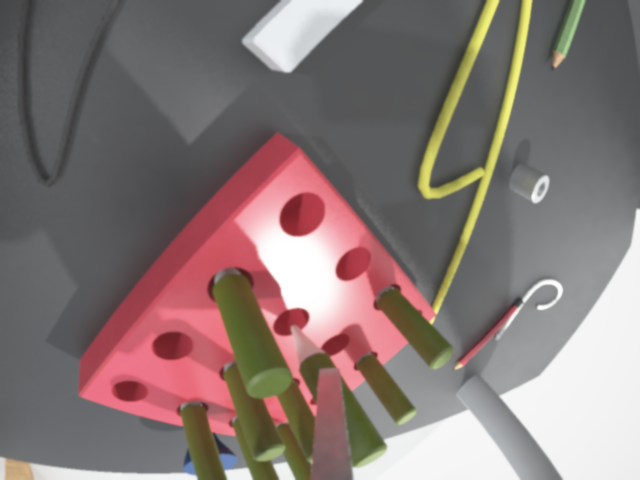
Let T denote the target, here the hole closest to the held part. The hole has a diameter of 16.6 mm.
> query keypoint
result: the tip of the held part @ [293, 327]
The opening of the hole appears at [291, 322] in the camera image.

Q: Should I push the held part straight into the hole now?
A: Yes. It's lined up and straight, so guide it straight in.

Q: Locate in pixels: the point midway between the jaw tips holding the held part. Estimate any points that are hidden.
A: [330, 381]

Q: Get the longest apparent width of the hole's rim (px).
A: 40

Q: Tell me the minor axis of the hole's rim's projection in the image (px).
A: 25

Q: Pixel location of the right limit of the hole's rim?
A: [309, 312]

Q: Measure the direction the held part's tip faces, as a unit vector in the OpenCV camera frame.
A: [-0.43, -0.51, 0.75]

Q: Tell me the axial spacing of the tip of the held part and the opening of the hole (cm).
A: 0.29

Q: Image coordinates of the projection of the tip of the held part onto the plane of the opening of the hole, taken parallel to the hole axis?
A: [291, 322]
